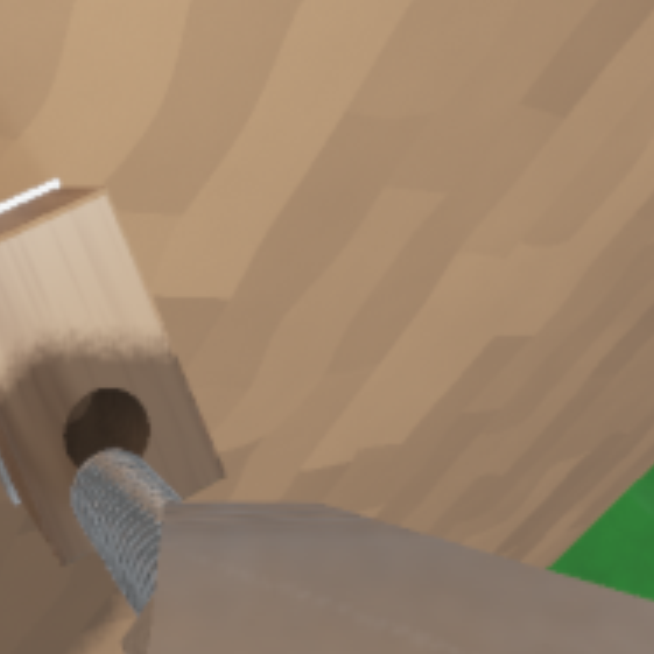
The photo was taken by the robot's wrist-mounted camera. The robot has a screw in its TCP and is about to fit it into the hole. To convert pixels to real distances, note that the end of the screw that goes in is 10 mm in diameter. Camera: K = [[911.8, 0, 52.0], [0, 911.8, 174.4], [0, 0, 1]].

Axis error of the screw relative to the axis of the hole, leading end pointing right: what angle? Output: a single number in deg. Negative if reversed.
2

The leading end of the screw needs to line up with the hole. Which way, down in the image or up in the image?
up

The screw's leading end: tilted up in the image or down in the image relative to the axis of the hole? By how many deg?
up, 2°

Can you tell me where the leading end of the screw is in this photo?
(111, 490)

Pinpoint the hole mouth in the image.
(107, 432)

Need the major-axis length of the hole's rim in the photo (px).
92 px

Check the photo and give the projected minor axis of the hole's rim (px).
84 px

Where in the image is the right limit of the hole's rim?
(150, 430)

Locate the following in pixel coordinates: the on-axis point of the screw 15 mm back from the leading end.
(154, 545)

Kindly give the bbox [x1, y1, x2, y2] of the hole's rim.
[63, 387, 150, 478]

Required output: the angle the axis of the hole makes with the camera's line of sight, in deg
23°

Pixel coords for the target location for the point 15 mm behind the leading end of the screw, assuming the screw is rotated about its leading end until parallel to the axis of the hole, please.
(158, 539)

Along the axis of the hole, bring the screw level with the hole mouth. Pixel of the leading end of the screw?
(107, 486)

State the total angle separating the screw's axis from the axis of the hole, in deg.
3°
